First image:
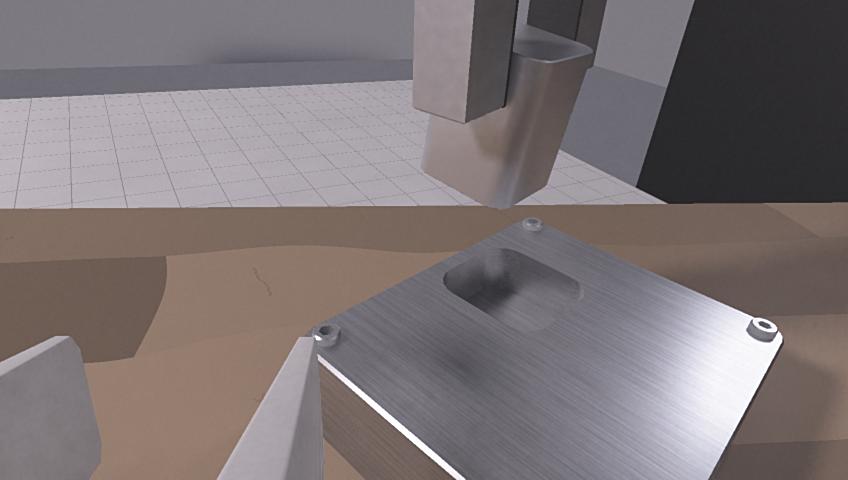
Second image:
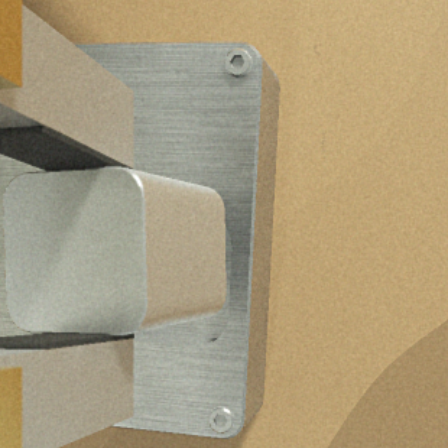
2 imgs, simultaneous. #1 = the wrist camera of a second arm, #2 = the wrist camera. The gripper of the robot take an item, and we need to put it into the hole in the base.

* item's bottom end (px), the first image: (484, 174)
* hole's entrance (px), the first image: (513, 284)
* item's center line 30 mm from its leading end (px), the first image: (516, 53)
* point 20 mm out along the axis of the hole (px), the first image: (526, 220)
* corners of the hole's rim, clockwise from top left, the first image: (430, 280), (500, 242), (594, 289), (530, 340)
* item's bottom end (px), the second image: (166, 253)
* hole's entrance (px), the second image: (166, 278)
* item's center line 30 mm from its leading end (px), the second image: (83, 252)
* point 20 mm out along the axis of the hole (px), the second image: (136, 282)
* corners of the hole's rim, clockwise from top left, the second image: (107, 209), (233, 215), (227, 348), (103, 338)
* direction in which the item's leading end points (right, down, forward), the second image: [0.33, -0.06, 0.94]
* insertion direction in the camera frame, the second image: [0.22, -0.08, 0.97]
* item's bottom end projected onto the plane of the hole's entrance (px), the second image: (208, 252)
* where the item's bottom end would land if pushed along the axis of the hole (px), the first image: (468, 277)

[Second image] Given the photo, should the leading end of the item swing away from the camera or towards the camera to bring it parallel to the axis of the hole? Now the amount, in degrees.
away, 6.9°

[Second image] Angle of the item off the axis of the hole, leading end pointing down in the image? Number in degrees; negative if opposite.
1.3

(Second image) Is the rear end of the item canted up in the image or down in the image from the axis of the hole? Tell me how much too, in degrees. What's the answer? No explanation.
up, 1.3°

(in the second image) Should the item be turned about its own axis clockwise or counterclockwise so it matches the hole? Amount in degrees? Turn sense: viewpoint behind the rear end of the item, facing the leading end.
clockwise, 3.9°

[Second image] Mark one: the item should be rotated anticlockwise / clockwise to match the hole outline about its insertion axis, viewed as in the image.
clockwise

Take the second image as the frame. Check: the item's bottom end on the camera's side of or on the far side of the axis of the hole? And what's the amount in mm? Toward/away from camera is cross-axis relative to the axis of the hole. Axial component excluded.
camera's side, 11 mm
